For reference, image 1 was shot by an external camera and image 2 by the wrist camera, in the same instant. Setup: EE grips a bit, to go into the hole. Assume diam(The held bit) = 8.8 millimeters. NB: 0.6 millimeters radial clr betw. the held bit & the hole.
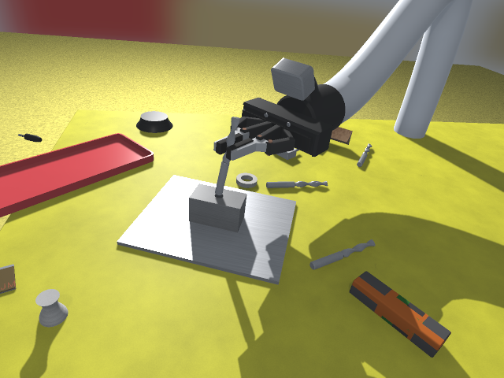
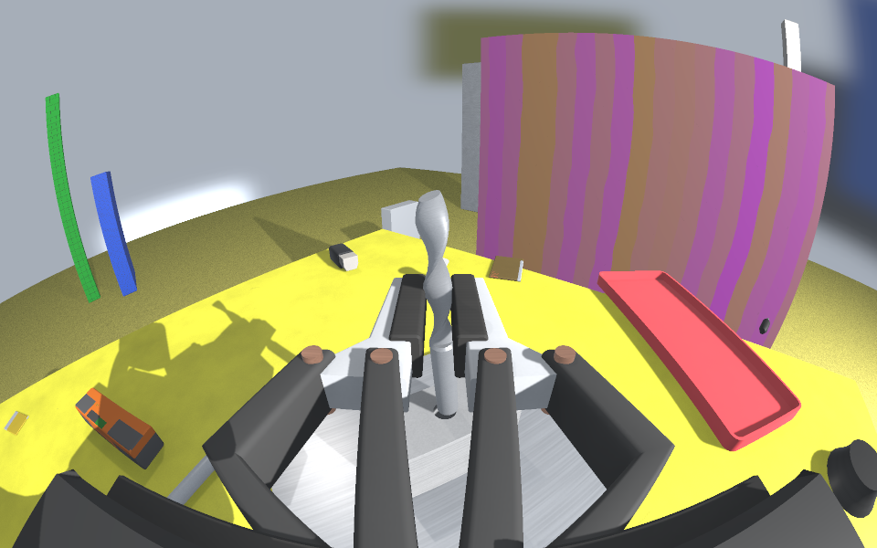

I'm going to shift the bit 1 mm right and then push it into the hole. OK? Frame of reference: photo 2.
Not yet. That move goes the wrong way. Swing the bit's upper end 3.4° right and 7.8° to the far side, pivoting on its bottom. Shift the bit 1 mm left. Then push it straight in.
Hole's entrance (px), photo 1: x=219, y=195
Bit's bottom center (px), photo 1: x=218, y=193
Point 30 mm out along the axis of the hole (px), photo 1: x=220, y=173
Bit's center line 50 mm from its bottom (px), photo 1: x=227, y=154
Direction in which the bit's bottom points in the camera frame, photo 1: [-0.24, 0.84, 0.49]
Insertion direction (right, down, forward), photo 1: [-0.10, 0.83, 0.55]
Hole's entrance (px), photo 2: x=444, y=410
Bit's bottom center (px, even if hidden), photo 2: x=447, y=407
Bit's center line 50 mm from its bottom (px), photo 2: x=440, y=320
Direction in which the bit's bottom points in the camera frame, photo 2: [0.07, 0.83, 0.55]
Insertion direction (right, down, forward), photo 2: [0.00, 0.90, 0.44]
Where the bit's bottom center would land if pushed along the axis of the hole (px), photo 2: x=447, y=410
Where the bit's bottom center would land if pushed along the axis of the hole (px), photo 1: x=218, y=195
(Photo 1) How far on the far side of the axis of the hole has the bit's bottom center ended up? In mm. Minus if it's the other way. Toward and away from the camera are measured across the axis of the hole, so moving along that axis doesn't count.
1
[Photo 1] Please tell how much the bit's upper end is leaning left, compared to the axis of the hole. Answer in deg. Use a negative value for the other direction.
-8.0
